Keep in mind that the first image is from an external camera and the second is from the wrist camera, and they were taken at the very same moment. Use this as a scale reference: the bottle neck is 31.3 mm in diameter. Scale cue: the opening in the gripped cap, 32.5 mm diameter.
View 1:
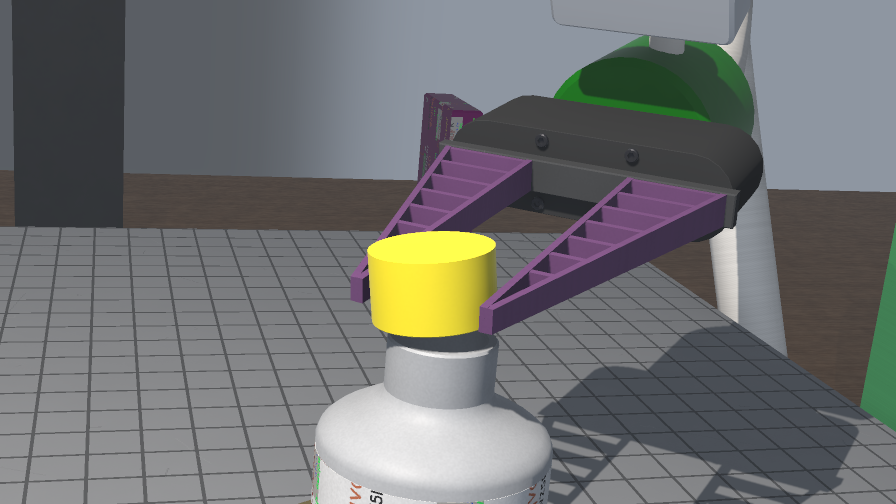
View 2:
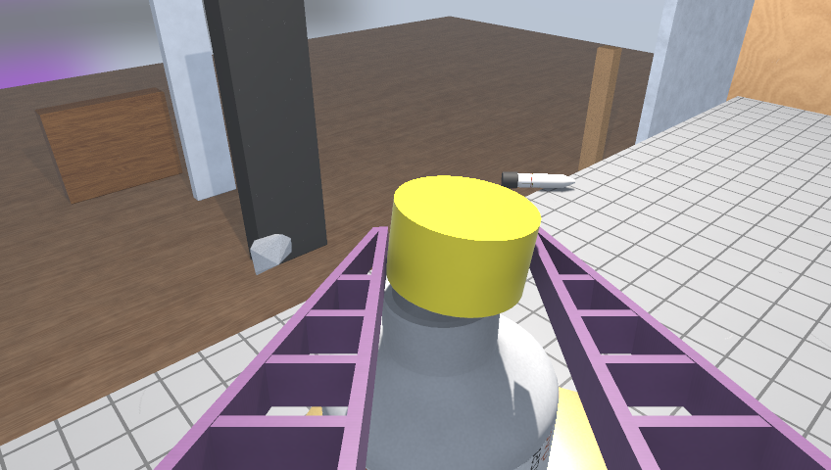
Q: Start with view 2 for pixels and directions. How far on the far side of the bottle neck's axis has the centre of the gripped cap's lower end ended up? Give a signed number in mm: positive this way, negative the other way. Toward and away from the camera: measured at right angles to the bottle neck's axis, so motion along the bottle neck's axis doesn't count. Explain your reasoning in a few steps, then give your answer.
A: View 2: lower end at (454, 276), bottle neck at (441, 290)
View 1: lower end at (435, 317), bottle neck at (443, 336)
Let g be the gap along the axis, d the offset away from view 2's camera, and s the offset to the right in view 2
s ≈ 3.3 mm
In view 2 it looks 3.6 mm out along the axis: 0.81 g + 0.59 d - 0.01 s = 3.6
In view 1 it looks 4.9 mm out along the axis: 0.94 g - 0.29 d + 0.16 s = 4.9
Solving: g = 4.6 mm, d = -0.2 mm
So: -0.2
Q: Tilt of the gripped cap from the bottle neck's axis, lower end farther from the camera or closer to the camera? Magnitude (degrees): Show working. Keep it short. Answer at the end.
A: If it were straight, the gripped cap would be seen about 55° from end-on
It's seen about 59° from end-on
Its top leans 59 - 55 = 4° farther from the camera, so its lower end points closer to the camera
So: 4° closer
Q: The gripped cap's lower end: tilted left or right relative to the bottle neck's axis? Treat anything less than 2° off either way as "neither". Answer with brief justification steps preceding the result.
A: Lower end at (454, 276)
20 mm back along its center line: (467, 206)
If it were straight, that would be at (457, 207)
The difference has a component of 10.1 px right
At about 4.21 px/mm, that's 10.1 / 4.21 = 2.4 mm
Its top leans asin(2.4 / 20) = 7° that way, so its lower end points left
So: Left
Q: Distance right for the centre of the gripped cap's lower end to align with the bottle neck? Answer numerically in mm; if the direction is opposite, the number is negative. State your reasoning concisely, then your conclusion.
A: Lower end at (454, 276), bottle neck at (441, 290)
Gap along the axis ≈ 4.6 mm
Pushed straight on, it lands at (453, 291)
Its miss has a component of 12.8 px right
Scale that way ≈ 3.85 px/mm
Offset = 12.8 / 3.85 = 3.3 mm
So: -3.3
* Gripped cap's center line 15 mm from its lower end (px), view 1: (432, 265)
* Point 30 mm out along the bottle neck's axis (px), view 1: (452, 232)
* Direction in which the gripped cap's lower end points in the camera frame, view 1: [0.05, 0.97, 0.26]
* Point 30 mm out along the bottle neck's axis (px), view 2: (443, 186)
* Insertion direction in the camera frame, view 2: [0.00, 0.86, 0.51]
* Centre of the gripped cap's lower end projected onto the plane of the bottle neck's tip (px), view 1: (433, 333)
